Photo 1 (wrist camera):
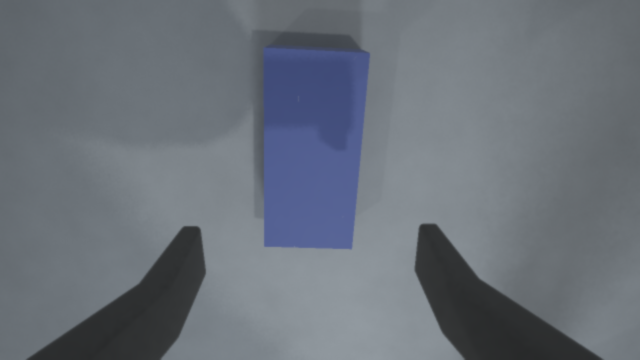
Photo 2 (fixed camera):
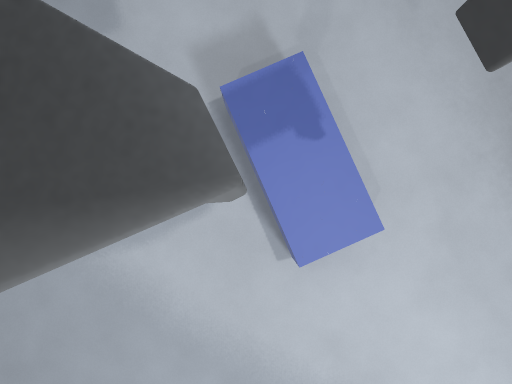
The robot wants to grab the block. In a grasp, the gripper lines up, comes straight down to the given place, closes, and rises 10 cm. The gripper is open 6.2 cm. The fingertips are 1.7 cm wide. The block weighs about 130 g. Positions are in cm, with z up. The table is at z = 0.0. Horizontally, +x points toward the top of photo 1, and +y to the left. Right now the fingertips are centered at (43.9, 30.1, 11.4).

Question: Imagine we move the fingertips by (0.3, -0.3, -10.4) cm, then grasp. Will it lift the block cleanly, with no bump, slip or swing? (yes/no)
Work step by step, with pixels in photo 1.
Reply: Open fingertips: (258, 141) and (373, 140)
Their height above the table: 0.9 cm
Way in: clear.
The fingers overlap it by 2.1 cm from their tips.
Width at the pads: 4.8 cm
Once gripped, the pads press on it head-on.
Weight: about 130 g
Center of mass: (312, 149), 0.3 cm horizontally from the middle of where it's gripped
The pads can hold that.
Answer: yes
